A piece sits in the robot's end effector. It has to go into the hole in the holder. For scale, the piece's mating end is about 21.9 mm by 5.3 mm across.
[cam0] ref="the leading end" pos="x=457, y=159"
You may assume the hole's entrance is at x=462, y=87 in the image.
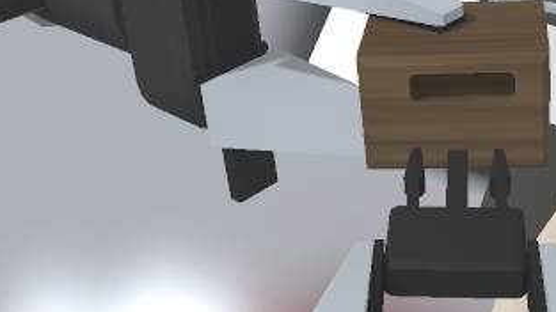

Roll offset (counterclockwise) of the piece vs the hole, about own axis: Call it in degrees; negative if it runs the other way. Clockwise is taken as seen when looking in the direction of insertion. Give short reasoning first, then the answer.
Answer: Across its leading end, its midline runs from x=411, y=158 to x=503, y=159
Matched to the hole, that would run from x=411, y=160 to x=503, y=157
So it's rolled about 3° clockwise
So: -3
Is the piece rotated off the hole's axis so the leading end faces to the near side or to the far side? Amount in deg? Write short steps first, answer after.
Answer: If it were straight, the piece would be seen about 31° from end-on
It's seen about 33° from end-on
Its tail end leans 33 - 31 = 2° to the far side, so its leading end points to the near side
So: near side, 2°
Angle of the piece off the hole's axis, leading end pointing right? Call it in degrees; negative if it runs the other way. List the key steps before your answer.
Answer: Leading end at x=457, y=159
30 mm back along its center line: x=456, y=245
If it were straight, that would be at x=451, y=240
The difference has a component of 5.6 px right
At about 5.36 px/mm, that's 5.6 / 5.36 = 1.0 mm
Its tail end leans asin(1.0 / 30) = 2° that way, so its leading end points left
So: -2
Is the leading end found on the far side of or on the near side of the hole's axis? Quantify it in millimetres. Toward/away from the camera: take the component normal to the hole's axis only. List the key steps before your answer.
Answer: Leading end at x=457, y=159, hole at x=462, y=87
Gap along the axis ≈ 15.4 mm
Pushed straight in, it lands at x=460, y=124
Its miss has a component of 37.4 px to the far side
Scale that way ≈ 3.94 px/mm
Offset = 37.4 / 3.94 = 9.5 mm
So: far side, 9.5 mm
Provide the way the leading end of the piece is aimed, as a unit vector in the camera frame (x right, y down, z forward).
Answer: [0.09, -0.49, 0.87]
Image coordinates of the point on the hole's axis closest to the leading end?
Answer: x=459, y=120
